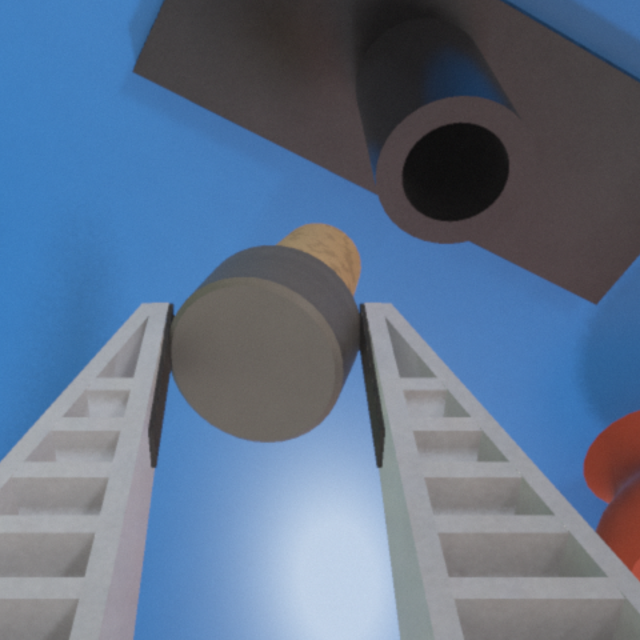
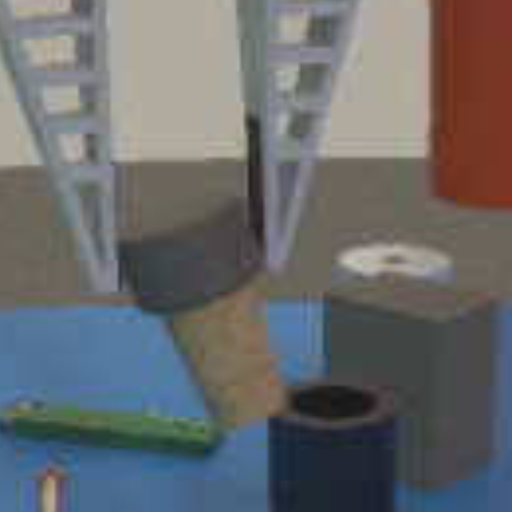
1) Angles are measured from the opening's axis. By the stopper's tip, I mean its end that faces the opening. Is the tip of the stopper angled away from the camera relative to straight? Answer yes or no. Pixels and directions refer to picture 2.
no
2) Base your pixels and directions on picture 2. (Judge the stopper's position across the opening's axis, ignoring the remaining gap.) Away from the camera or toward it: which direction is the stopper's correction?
Away from the camera.
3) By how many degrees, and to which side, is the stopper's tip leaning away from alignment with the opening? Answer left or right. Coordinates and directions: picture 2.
18.1 degrees, right
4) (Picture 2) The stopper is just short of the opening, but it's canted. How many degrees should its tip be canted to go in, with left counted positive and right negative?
+18.1°
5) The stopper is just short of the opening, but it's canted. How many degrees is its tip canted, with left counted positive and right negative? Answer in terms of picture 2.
-18.1°
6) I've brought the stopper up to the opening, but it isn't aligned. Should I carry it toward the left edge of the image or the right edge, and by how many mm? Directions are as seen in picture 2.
The right edge, 18.2 mm
